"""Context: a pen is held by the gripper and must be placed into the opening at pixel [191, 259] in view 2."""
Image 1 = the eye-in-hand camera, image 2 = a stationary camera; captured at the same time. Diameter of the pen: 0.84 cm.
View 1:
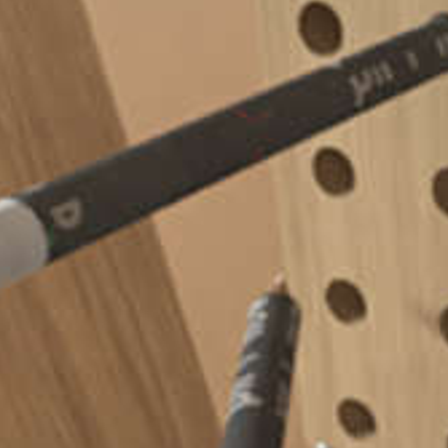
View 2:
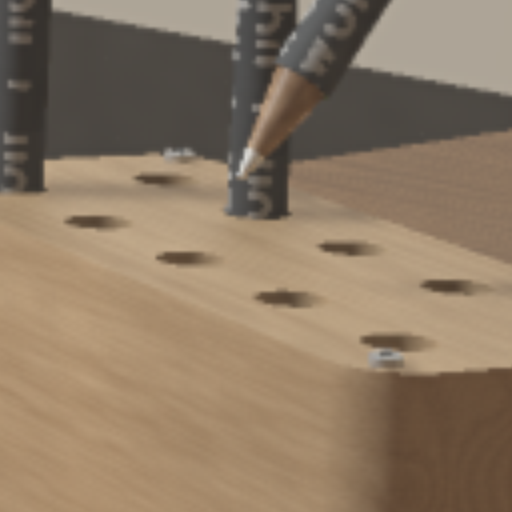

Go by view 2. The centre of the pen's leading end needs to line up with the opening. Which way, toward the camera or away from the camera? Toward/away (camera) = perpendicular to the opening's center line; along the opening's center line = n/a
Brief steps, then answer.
View 2: leading end at (240, 177), opening at (191, 259)
View 1: leading end at (282, 277), opening at (333, 172)
Let g be the gap along the axis, d the offset away from view 2's camera, and s the offset to the right in view 2
s ≈ 5.8 mm
In view 2 it looks 10.7 mm out along the axis: 0.98 g + 0.2 d = 10.7
In view 1 it looks 16.3 mm out along the axis: 0.67 g - 0.64 d - 0.37 s = 16.3
Solving: g = 13.8 mm, d = -14.3 mm
=> away
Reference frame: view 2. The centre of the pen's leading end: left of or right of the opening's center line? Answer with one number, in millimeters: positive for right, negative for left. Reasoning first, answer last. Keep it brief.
Leading end at (240, 177), opening at (191, 259)
Gap along the axis ≈ 13.8 mm
Pushed straight in, it lands at (234, 283)
Its miss has a component of 44.4 px right
Scale that way ≈ 7.71 px/mm
Offset = 44.4 / 7.71 = 5.8 mm
=> 5.8
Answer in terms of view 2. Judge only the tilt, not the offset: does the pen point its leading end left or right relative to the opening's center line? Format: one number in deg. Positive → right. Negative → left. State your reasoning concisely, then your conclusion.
Leading end at (240, 177)
20 mm back along its center line: (322, 47)
If it were straight, that would be at (248, 22)
The difference has a component of 76.6 px right
At about 7.84 px/mm, that's 76.6 / 7.84 = 9.8 mm
Its tail end leans asin(9.8 / 20) = 29° that way, so its leading end points left
=> -29
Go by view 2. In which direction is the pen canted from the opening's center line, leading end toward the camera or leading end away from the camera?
toward
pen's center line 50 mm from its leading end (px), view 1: (256, 423)
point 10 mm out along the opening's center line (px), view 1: (298, 190)
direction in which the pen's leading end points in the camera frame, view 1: [-0.02, -0.48, 0.88]
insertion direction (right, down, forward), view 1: [0.55, -0.42, 0.72]
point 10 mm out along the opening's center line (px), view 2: (195, 184)
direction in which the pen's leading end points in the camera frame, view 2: [-0.54, 0.83, -0.15]
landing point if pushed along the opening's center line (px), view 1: (330, 249)
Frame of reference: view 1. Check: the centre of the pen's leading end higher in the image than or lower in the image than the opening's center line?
lower
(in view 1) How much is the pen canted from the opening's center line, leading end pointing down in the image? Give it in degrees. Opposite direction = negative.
-17
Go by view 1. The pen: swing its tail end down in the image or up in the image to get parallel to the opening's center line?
up
